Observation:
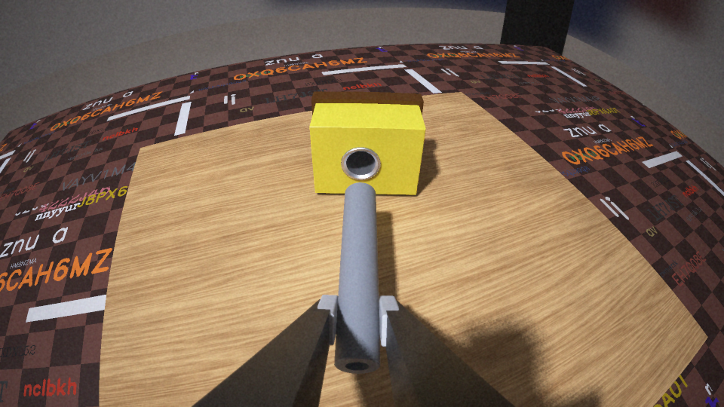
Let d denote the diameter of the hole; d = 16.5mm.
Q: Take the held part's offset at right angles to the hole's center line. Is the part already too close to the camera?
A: Yes

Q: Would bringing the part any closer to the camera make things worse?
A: Yes

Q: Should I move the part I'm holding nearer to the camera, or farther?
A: I should move it farther.
